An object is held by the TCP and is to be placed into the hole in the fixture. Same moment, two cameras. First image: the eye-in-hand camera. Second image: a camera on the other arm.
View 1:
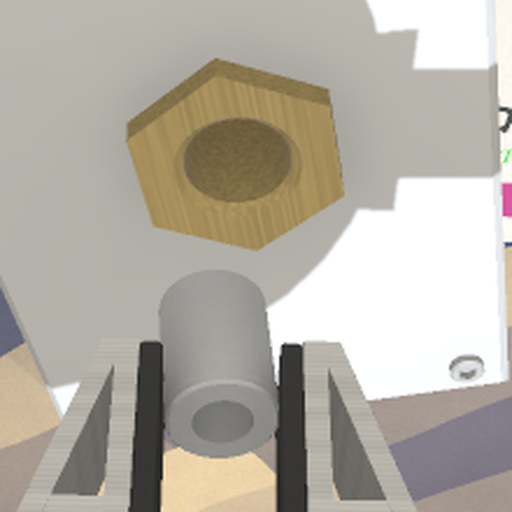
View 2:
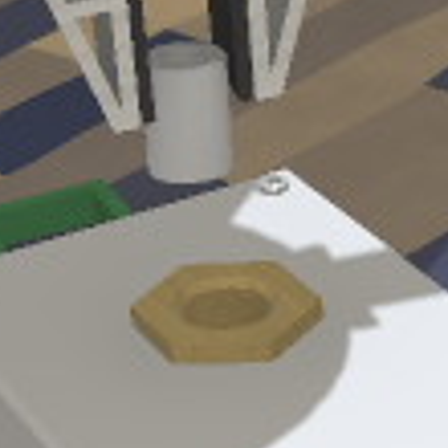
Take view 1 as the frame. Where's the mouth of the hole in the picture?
[237, 169]

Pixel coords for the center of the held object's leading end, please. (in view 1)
[212, 310]

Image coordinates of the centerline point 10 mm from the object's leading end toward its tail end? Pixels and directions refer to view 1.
[219, 382]

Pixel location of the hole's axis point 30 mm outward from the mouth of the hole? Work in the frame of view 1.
[248, 380]

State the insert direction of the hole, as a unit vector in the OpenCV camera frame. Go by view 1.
[-0.02, -0.78, 0.62]

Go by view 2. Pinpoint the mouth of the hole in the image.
[225, 302]

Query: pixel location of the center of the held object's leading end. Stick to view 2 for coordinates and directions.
[190, 167]

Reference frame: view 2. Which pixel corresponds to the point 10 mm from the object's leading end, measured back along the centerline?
[185, 93]

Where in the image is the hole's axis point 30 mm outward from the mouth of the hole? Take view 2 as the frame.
[208, 95]

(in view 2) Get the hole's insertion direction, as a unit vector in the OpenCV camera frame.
[0.14, 0.87, 0.47]

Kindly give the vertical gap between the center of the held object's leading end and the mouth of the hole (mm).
20.6 mm

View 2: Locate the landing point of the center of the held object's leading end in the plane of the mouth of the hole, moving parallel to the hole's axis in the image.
[202, 307]

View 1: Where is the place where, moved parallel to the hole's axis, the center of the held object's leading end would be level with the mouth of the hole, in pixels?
[208, 171]

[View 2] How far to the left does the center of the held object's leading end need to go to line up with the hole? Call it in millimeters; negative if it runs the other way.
-3.0

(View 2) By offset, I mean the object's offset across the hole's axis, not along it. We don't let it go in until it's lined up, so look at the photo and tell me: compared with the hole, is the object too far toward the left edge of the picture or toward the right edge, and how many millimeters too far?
Toward the left edge, 3.0 mm

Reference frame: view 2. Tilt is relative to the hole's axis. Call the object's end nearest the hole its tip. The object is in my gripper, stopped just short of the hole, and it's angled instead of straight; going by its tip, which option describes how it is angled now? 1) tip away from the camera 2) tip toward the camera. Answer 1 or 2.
2

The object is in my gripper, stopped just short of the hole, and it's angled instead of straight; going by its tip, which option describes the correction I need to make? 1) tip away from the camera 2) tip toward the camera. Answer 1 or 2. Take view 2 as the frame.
1

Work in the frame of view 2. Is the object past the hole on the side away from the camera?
No

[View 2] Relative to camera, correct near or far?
Far
